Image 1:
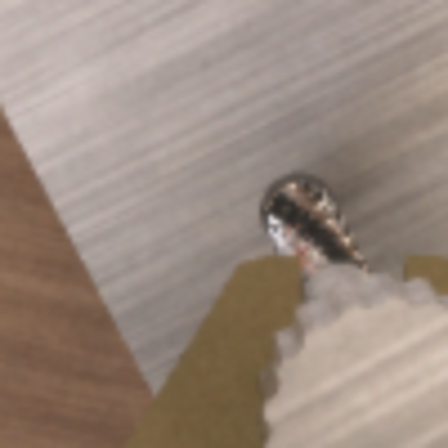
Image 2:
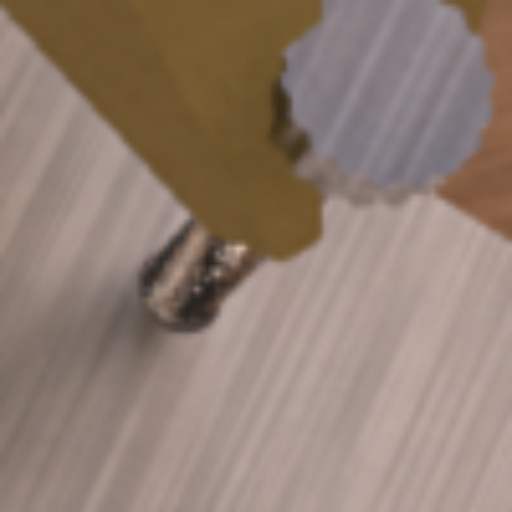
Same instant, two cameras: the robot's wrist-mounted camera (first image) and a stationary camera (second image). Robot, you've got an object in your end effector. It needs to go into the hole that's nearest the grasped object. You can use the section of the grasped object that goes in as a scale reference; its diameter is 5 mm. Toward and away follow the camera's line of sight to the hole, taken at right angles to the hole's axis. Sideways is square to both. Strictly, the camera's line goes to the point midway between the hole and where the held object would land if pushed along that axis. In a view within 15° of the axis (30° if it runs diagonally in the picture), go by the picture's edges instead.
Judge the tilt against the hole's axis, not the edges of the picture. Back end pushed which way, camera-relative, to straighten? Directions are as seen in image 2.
Away from the camera.
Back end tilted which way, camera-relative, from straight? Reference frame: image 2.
Toward the camera.
